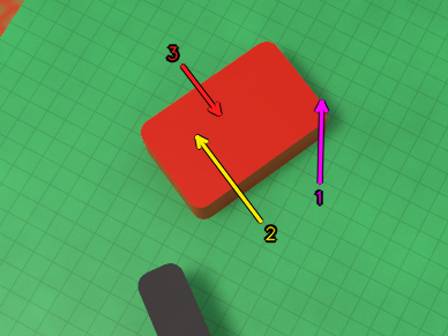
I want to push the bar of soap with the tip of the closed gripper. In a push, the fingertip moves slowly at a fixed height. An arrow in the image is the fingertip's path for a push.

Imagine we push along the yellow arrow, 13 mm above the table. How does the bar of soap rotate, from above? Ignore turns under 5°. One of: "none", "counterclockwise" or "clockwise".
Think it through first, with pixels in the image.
The push goes from (260, 221) to (197, 137).
In the image, it goes mostly up.
The center of mass is at (235, 129).
The push's line passes left of the center of mass.
Pushing up, left of the center of mass, turns it clockwise.
Answer: clockwise
